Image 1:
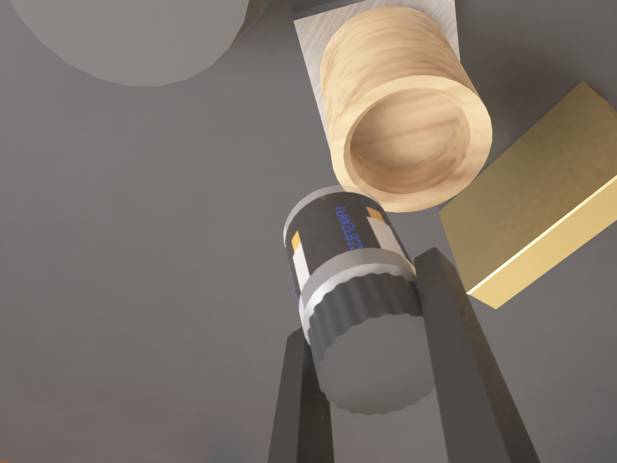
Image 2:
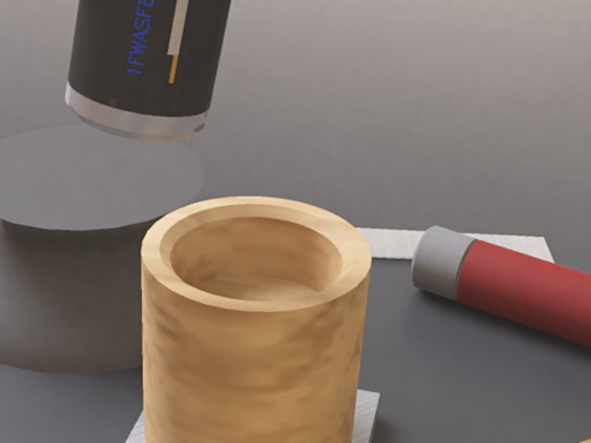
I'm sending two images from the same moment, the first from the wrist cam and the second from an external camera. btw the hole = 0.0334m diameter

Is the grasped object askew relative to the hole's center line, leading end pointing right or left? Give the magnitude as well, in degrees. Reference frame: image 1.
left, 8 degrees
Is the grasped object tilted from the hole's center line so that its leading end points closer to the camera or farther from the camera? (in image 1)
farther
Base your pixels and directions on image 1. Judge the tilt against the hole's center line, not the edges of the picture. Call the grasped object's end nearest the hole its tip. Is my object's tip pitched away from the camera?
Yes.
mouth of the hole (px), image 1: (411, 150)
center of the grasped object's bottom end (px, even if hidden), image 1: (334, 228)
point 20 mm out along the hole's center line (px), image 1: (426, 194)
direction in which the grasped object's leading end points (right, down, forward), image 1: [-0.15, -0.52, 0.84]
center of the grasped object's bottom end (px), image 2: (135, 119)
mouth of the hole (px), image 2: (257, 248)
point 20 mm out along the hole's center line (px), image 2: (261, 154)
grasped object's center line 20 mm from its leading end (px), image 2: (153, 14)
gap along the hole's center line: 24 mm
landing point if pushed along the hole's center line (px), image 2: (136, 231)
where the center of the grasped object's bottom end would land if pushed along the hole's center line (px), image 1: (327, 173)
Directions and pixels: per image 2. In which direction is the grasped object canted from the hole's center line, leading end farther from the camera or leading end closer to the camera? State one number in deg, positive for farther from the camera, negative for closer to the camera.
-5
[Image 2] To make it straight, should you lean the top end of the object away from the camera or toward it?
toward
